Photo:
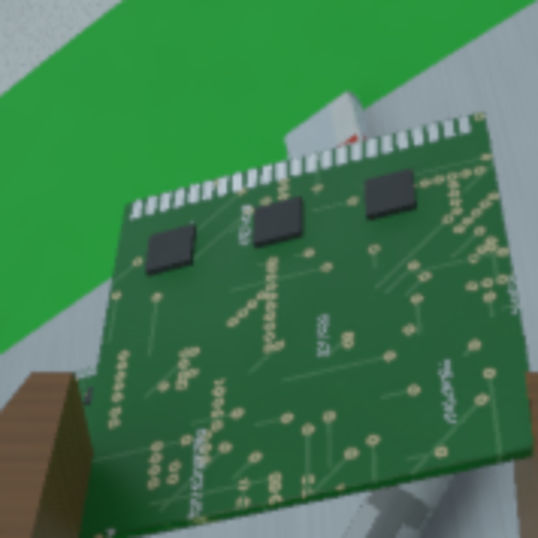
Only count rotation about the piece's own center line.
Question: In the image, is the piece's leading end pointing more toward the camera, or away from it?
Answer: away
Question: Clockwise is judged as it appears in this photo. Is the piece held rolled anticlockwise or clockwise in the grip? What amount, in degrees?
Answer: 16° anticlockwise
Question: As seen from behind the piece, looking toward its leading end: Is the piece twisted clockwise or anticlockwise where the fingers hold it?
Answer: anticlockwise
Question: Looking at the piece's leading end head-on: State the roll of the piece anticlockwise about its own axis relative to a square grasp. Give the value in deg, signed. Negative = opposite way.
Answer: -16
